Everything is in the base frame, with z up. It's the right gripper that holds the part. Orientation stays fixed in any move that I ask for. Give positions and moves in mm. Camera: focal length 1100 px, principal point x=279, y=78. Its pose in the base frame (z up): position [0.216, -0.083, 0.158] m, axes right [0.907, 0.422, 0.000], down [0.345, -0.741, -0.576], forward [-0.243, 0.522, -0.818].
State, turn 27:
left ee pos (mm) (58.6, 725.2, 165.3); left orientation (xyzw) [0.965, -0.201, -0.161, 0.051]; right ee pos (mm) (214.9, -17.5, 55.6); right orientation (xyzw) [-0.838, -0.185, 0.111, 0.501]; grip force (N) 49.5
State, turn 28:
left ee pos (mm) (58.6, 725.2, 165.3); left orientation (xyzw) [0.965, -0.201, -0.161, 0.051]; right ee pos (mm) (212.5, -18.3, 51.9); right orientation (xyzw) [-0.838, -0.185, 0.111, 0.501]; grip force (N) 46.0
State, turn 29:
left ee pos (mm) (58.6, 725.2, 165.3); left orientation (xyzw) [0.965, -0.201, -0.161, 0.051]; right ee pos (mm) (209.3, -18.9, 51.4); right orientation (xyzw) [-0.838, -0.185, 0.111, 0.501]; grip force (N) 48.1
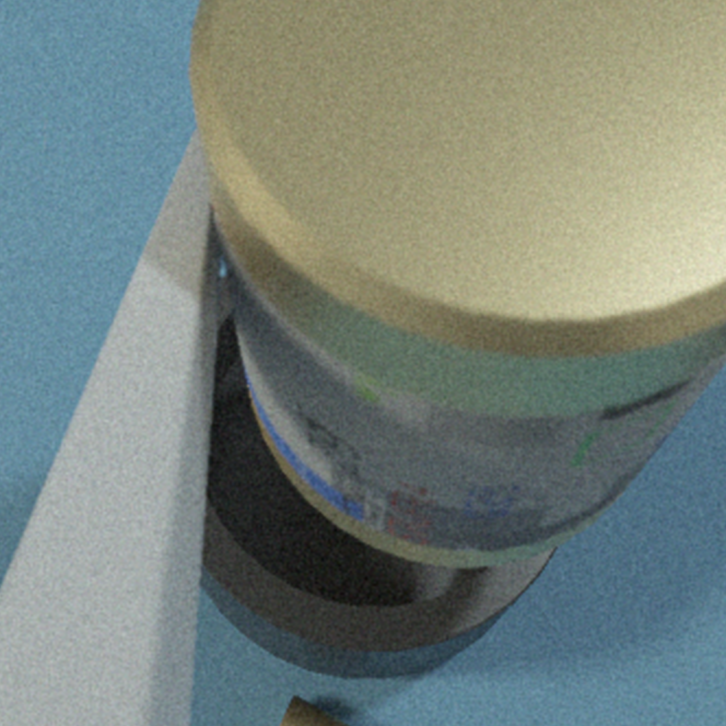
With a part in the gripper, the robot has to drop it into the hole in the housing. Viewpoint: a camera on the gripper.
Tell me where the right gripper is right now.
(209.3, -18.9, 51.4)
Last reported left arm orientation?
[0.965, -0.201, -0.161, 0.051]
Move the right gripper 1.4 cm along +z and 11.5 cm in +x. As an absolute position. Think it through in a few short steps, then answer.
Now at (209.3, -18.9, 51.4)
Move by (115.0, 0.0, 14.0)
x: 209.3 + 115.0 = 324.3
y: -18.9 + 0.0 = -18.9
z: 51.4 + 14.0 = 65.4
Answer: (324.3, -18.9, 65.4)
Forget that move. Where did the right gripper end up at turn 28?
(212.5, -18.3, 51.9)
